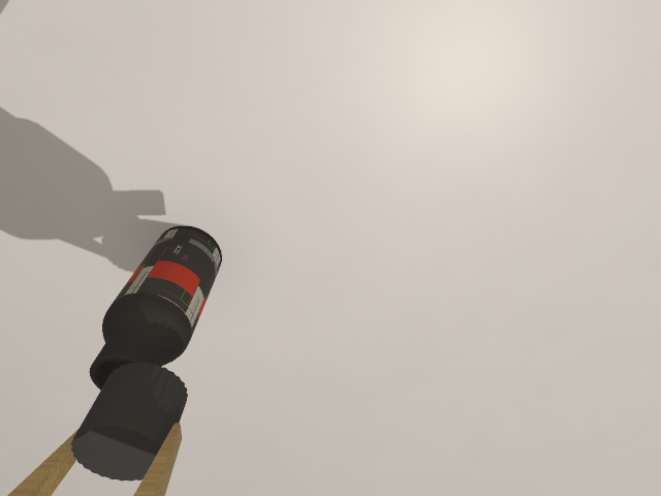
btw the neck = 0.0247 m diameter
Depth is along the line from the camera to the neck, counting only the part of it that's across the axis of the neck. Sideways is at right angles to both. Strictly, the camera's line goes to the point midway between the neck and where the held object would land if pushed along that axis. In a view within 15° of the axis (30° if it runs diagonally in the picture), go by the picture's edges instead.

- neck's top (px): [120, 378]
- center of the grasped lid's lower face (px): [148, 390]
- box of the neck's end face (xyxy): [90, 357, 151, 398]
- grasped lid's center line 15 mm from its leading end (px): [133, 422]
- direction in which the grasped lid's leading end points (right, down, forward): [-0.01, -0.51, 0.86]
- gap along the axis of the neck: 3 mm
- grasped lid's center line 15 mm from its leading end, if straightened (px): [132, 422]
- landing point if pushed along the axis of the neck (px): [150, 384]
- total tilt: 1 degree
